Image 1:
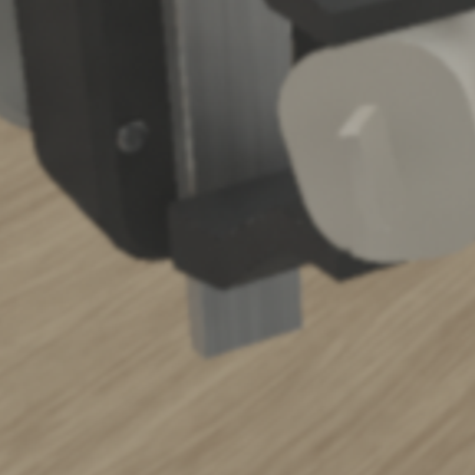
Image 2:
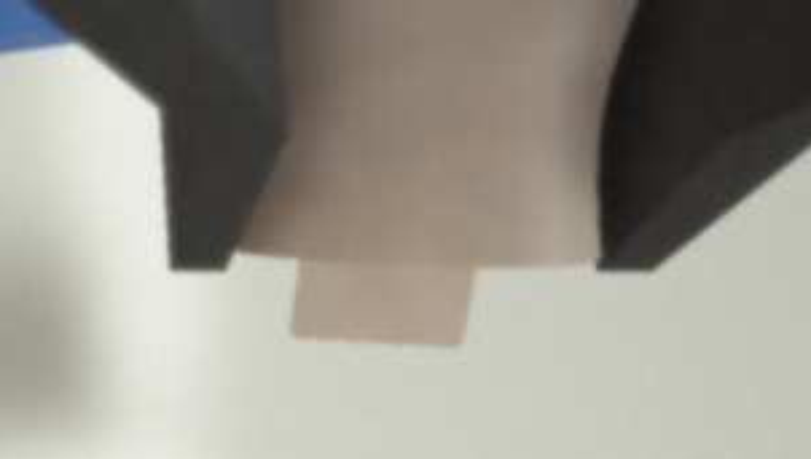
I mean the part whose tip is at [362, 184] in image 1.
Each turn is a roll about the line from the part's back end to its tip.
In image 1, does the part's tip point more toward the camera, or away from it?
Toward
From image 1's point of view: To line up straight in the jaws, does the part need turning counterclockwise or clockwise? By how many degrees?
Clockwise, 16°
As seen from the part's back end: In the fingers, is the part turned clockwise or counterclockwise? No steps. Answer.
Clockwise
